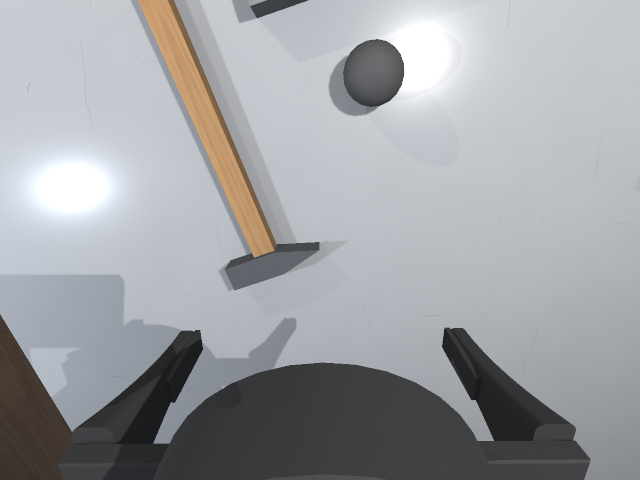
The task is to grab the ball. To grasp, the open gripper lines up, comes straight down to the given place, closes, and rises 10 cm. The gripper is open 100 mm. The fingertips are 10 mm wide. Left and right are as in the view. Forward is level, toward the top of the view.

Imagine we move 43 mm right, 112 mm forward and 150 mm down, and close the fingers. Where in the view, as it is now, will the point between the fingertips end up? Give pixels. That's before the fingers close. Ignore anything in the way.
(380, 84)

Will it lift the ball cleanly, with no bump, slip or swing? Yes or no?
No

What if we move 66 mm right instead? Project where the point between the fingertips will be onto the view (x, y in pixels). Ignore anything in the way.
(479, 338)

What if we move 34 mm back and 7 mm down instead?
(322, 391)

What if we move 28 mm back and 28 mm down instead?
(321, 352)

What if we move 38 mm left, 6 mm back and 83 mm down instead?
(264, 269)

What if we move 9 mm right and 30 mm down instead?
(340, 302)

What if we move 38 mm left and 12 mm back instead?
(233, 361)

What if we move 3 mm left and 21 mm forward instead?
(315, 293)

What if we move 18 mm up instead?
(322, 367)
